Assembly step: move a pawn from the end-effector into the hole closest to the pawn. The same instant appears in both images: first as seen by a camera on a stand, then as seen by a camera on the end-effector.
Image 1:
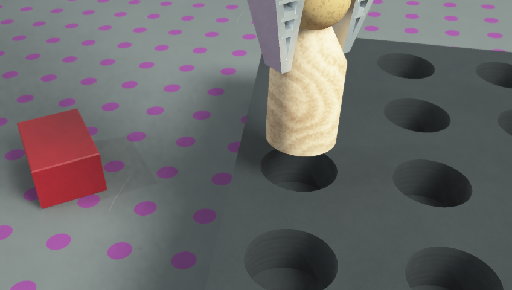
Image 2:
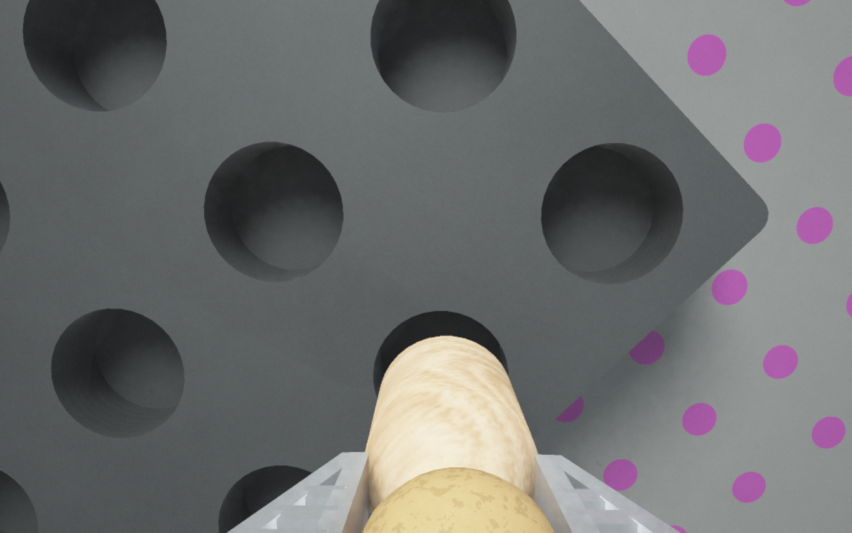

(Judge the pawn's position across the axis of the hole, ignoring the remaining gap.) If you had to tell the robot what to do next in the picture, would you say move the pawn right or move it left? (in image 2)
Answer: I'd say move it left.

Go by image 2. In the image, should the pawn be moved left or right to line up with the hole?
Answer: Left

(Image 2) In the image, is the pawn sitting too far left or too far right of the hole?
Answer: Right
